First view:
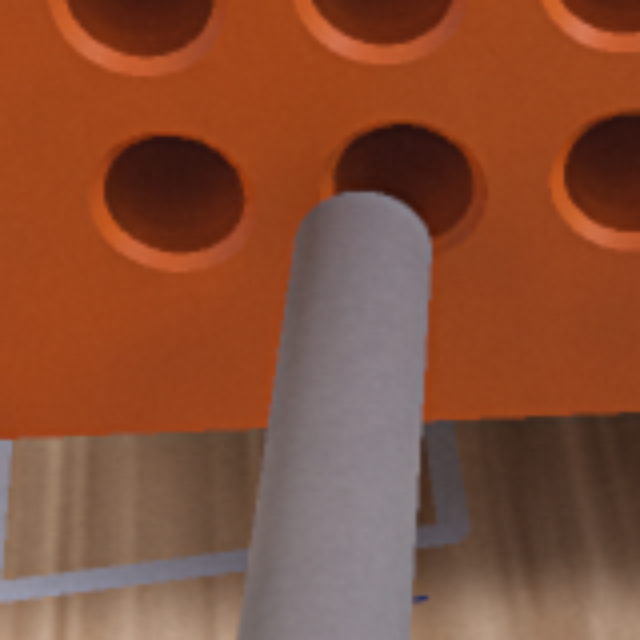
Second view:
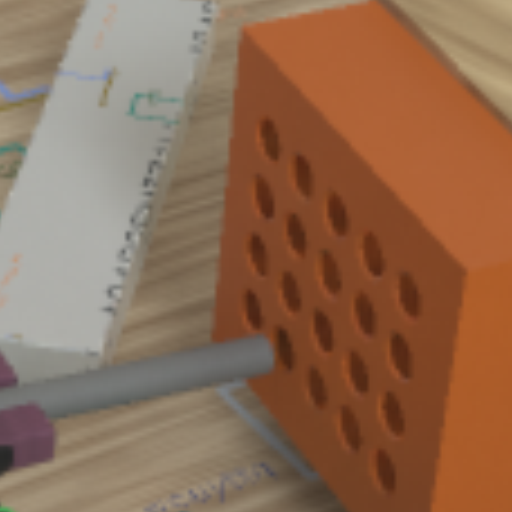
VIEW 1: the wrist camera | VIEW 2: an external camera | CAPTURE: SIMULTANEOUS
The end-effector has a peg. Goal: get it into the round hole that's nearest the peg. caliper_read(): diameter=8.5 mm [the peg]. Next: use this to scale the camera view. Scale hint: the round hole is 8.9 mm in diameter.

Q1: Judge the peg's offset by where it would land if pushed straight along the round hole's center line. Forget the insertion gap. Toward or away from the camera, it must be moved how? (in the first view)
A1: Toward the camera
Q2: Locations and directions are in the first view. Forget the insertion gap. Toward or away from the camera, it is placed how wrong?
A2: Too far away from the camera
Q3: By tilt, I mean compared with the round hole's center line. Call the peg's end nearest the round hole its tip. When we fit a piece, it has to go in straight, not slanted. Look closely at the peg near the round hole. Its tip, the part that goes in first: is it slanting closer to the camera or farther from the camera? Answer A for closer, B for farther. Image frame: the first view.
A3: B
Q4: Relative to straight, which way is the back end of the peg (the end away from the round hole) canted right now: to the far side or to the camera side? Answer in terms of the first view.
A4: Camera side
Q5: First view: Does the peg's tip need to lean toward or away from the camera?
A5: It needs to lean toward the camera.
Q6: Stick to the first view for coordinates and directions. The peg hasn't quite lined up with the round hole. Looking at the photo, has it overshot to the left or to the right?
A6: It has overshot to the left.
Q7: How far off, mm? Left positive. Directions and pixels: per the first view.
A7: 2 mm
